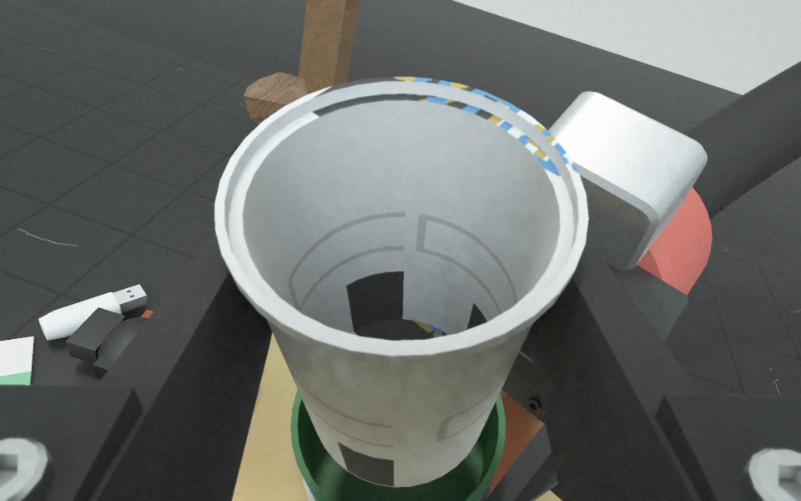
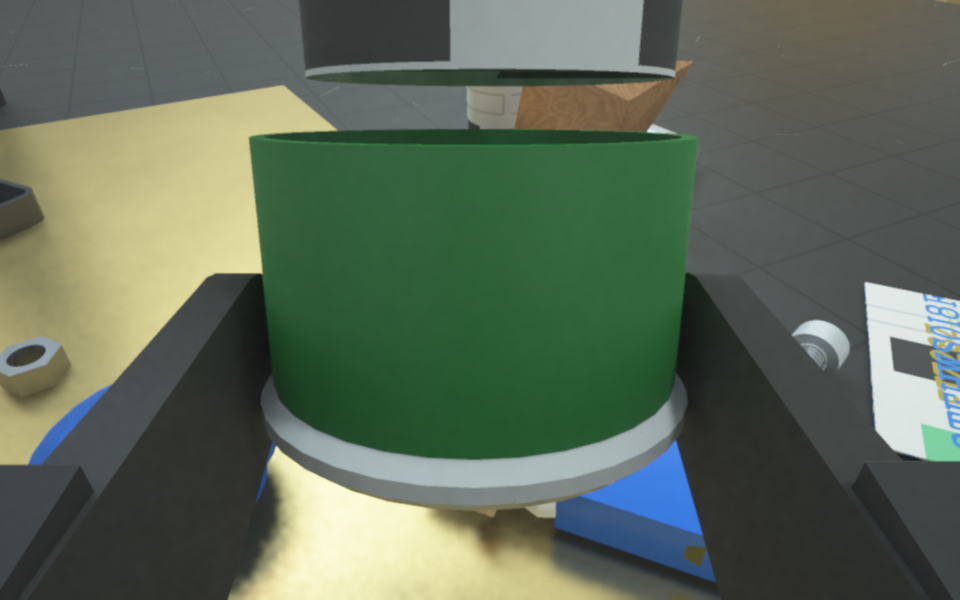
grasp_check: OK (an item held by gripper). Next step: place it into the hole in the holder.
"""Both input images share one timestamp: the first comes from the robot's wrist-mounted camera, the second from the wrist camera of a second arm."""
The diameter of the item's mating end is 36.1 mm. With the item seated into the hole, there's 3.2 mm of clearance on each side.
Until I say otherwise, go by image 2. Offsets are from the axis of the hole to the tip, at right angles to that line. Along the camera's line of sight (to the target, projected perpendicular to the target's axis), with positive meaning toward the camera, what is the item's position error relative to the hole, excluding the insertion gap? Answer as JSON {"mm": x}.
{"mm": 2}
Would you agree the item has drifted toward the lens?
Yes
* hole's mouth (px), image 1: [398, 414]
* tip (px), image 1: [398, 393]
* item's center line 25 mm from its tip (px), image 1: [399, 337]
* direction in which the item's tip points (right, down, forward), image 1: [-0.01, 0.60, 0.80]
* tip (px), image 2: [489, 79]
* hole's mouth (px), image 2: [474, 134]
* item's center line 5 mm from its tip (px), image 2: [489, 26]
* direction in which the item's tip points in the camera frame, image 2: [0.00, 0.96, 0.29]
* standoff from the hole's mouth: 5 mm
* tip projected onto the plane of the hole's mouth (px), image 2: [489, 135]
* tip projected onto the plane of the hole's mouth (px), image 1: [398, 403]
